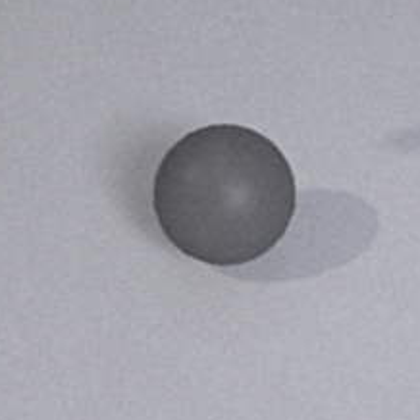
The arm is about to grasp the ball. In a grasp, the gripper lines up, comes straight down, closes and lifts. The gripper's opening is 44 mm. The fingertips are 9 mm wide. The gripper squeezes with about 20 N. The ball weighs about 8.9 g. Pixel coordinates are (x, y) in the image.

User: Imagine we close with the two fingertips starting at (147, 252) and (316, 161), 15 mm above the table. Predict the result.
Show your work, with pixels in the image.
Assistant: Way in: clear.
The fingers overlap it by 15 mm from their tips.
Width at the pads: 29 mm
Once gripped, the pads press on it about 15° from head-on.
Weight: about 8.9 g
Center of mass: (225, 194), 5 mm horizontally from the middle of where it's gripped
The pads can hold that.
Answer: It's held firmly, and lifts cleanly.
